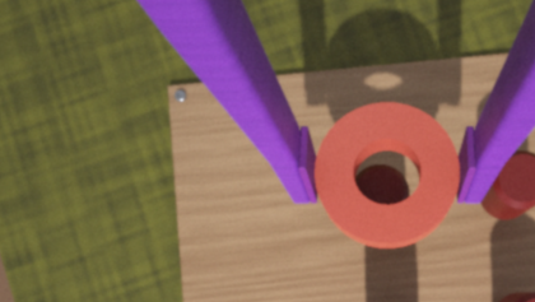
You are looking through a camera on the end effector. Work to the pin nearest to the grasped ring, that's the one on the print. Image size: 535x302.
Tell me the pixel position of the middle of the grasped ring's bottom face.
(387, 181)
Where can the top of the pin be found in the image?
(379, 192)
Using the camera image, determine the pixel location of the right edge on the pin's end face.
(404, 192)
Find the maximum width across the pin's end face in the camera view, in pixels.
49 px
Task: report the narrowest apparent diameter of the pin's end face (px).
48 px
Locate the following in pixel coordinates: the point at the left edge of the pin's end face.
(355, 192)
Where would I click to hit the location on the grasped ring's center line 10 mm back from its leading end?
(387, 171)
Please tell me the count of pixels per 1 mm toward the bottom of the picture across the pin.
2.8
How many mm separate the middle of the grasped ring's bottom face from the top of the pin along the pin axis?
Can't tell exactly from nearly end-on: roughly 3 to 21 mm. A look from the side would help.
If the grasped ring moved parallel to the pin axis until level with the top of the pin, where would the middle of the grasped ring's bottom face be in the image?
(387, 184)
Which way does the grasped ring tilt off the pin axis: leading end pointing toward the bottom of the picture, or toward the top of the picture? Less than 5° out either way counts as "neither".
neither
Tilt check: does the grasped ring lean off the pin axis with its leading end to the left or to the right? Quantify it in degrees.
0°
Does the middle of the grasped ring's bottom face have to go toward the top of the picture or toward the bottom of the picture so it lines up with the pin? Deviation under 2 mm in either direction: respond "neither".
down
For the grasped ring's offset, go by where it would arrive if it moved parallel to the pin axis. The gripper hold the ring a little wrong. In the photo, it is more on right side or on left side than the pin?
Right side
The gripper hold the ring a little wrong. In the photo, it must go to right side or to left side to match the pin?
Left side
